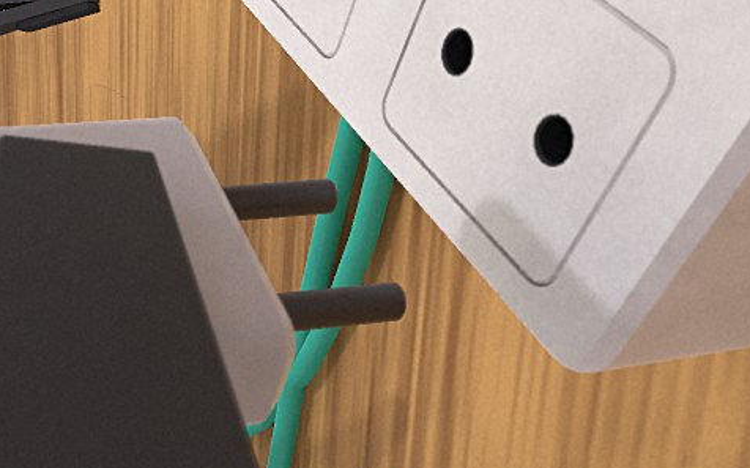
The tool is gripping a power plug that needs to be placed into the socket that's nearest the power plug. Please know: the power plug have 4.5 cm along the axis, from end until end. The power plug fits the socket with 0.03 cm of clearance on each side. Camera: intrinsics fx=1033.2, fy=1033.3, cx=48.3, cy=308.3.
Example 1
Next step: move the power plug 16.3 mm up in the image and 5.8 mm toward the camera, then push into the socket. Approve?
No. Swing the power plug's rear end 6° toward the camera, pivoting on its leading end. Then make that move, and push it straight in.
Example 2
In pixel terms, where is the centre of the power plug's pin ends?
(363, 245)
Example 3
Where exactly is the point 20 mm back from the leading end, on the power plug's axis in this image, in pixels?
(204, 259)
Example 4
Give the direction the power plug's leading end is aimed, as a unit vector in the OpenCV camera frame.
[0.98, -0.09, 0.20]
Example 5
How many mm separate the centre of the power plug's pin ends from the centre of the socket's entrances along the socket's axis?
15.8 mm
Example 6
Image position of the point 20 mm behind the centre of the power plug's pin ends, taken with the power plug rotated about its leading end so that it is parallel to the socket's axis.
(211, 262)
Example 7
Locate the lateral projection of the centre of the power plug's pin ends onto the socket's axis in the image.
(386, 100)
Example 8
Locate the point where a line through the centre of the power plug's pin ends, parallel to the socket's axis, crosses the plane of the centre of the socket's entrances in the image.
(473, 233)
